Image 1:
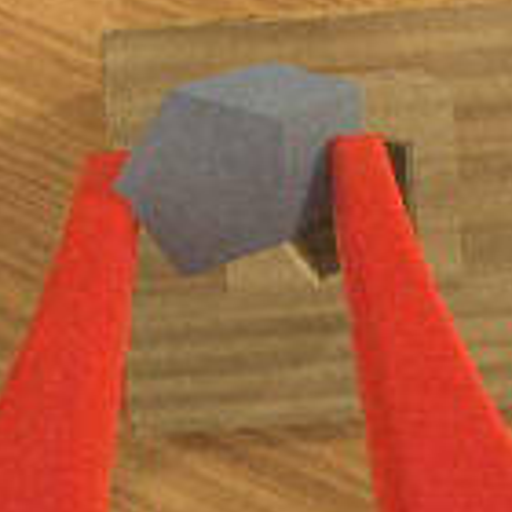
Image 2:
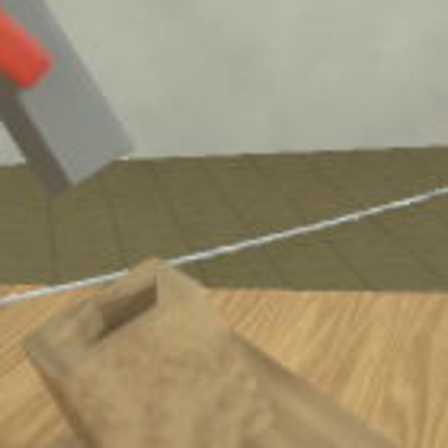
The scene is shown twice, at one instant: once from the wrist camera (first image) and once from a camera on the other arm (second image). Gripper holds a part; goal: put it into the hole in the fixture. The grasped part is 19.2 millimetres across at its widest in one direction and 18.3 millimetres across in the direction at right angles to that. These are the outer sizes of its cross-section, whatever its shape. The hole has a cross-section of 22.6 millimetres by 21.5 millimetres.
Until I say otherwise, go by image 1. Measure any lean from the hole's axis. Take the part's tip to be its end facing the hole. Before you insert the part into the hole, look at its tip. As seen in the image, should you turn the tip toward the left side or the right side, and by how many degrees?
The left side, 15 degrees
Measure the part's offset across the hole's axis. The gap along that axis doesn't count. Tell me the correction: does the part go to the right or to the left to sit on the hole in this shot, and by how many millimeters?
To the right, 6.7 millimeters
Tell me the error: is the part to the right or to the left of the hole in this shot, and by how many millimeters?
To the left, 6.7 millimeters
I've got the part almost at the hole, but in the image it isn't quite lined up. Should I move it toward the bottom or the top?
bottom
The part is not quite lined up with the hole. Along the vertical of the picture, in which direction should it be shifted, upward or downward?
Downward
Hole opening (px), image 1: [340, 201]
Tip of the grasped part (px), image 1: [297, 135]
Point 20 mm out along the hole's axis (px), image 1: [349, 224]
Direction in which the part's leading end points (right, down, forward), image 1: [0.28, 0.02, 0.96]
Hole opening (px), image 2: [107, 315]
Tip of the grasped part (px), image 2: [95, 173]
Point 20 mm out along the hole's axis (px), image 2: [55, 226]
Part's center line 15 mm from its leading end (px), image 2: [53, 105]
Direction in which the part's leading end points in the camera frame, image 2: [0.53, 0.85, 0.05]
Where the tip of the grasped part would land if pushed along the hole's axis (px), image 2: [153, 275]
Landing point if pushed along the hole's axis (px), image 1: [293, 118]
